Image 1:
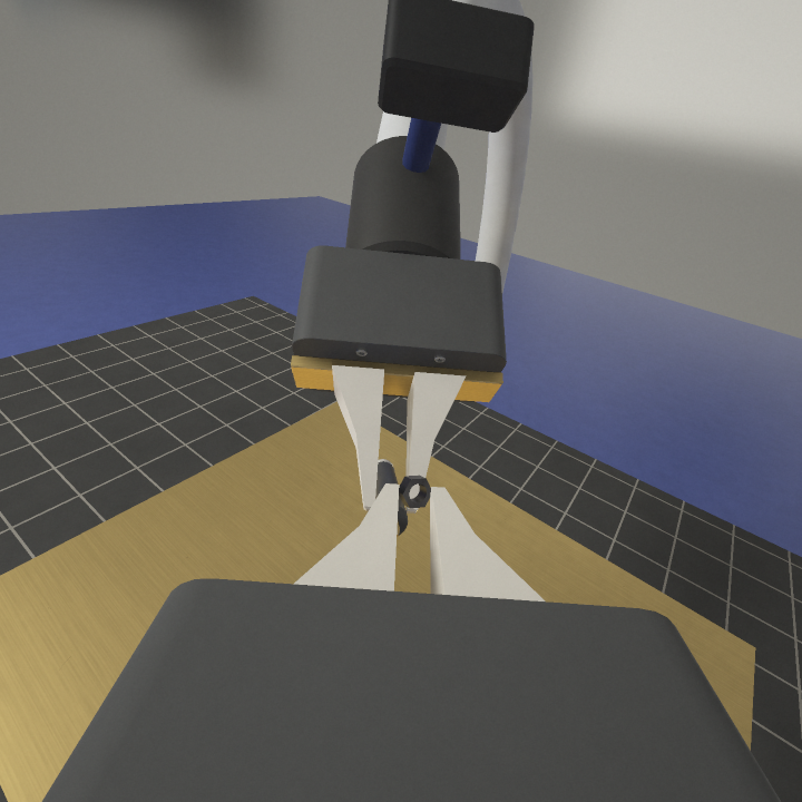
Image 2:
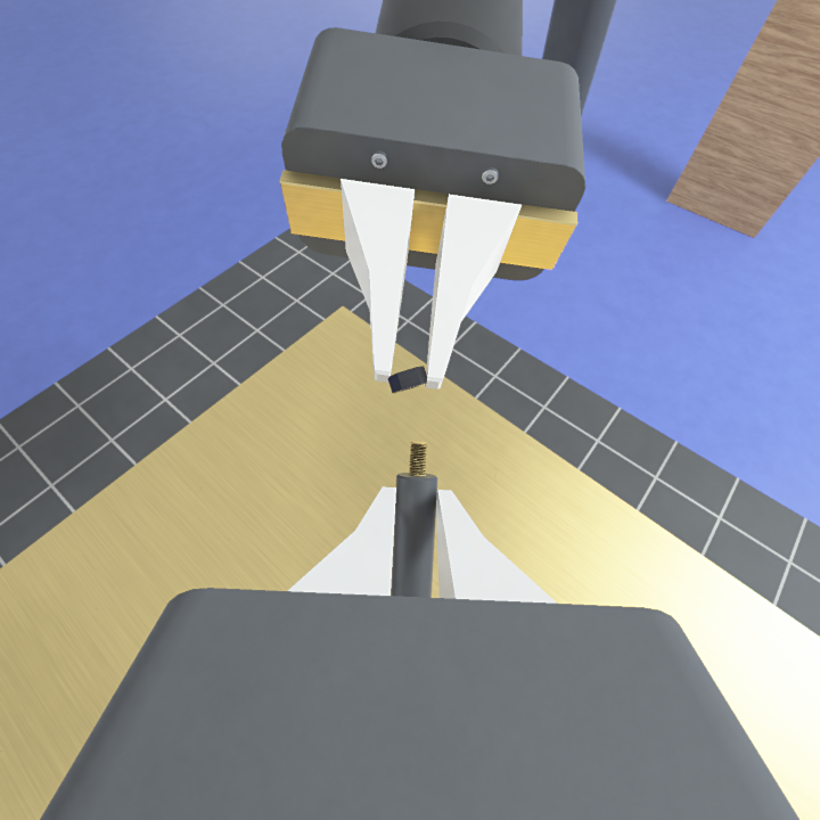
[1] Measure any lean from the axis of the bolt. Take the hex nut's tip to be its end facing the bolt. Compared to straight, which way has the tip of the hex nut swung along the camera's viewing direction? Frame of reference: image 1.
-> Toward the camera
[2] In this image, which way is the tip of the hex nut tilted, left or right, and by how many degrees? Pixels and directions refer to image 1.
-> Left, 20 degrees
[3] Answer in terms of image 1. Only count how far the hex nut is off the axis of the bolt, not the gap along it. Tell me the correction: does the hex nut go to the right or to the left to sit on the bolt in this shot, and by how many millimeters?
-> To the left, 10.1 millimeters
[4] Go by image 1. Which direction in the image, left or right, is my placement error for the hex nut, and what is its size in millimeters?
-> Right, 10.1 mm
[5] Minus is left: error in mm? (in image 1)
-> 10.1 mm
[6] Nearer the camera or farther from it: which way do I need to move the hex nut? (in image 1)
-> Farther from it.
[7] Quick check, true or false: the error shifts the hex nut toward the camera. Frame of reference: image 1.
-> True
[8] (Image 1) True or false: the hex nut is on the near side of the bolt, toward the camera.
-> True
